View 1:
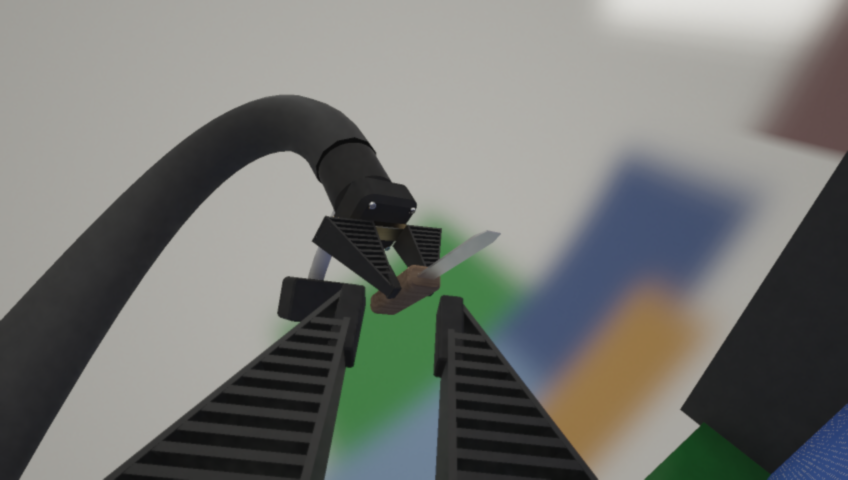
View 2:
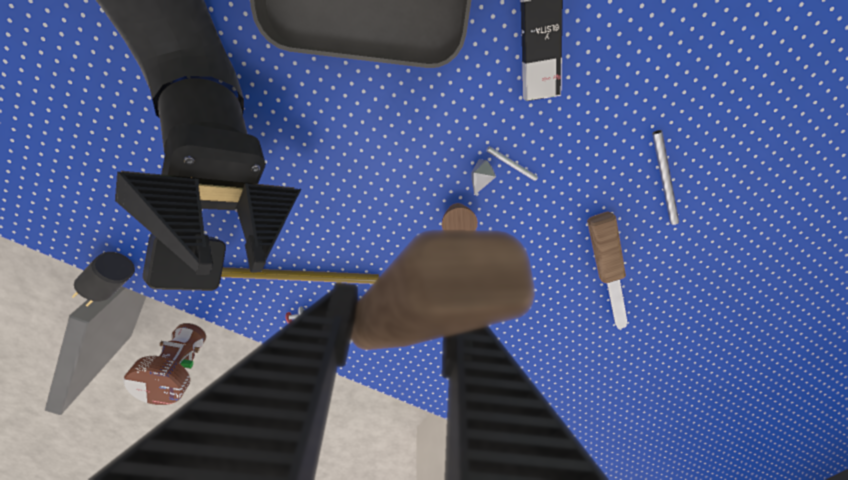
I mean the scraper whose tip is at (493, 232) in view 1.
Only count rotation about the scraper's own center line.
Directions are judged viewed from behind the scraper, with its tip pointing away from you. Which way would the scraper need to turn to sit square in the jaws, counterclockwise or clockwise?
clockwise

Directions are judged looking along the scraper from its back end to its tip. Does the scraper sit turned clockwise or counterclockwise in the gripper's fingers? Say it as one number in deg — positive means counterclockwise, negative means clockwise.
+12

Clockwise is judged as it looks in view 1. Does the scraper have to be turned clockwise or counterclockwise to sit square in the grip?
counterclockwise
